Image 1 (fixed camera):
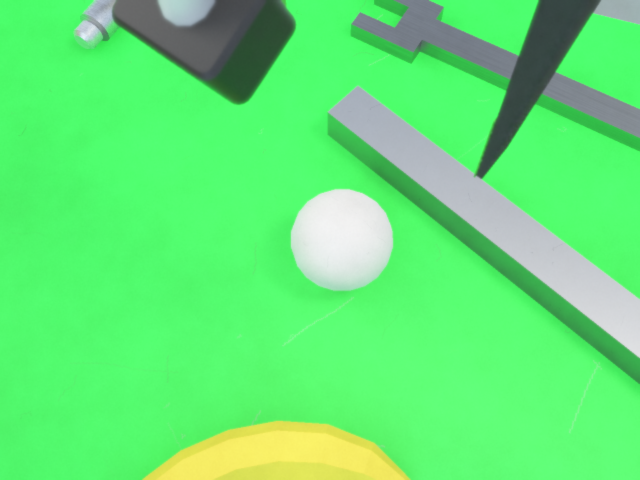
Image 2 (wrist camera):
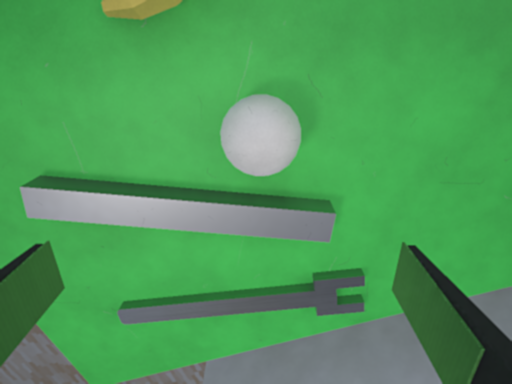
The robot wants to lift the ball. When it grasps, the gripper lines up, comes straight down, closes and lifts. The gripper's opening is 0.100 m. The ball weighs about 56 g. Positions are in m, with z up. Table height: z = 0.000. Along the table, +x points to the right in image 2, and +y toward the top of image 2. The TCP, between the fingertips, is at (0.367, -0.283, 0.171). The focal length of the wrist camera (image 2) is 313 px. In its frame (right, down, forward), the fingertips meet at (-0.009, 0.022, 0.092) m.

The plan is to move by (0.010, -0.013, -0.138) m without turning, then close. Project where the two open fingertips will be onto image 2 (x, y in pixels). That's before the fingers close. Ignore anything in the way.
(189, 158) and (329, 158)

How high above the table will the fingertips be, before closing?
0.033 m

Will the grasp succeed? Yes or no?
Yes

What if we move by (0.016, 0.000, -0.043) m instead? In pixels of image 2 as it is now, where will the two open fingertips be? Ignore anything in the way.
(154, 199) and (393, 200)

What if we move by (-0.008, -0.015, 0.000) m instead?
(46, 303) and (362, 305)

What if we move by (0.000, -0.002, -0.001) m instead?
(60, 268) and (394, 270)

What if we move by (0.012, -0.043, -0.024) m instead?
(145, 311) and (382, 312)

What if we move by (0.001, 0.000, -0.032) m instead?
(110, 213) and (367, 213)

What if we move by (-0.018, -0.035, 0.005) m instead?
(22, 359) and (326, 362)

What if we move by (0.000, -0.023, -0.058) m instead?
(139, 228) and (340, 228)
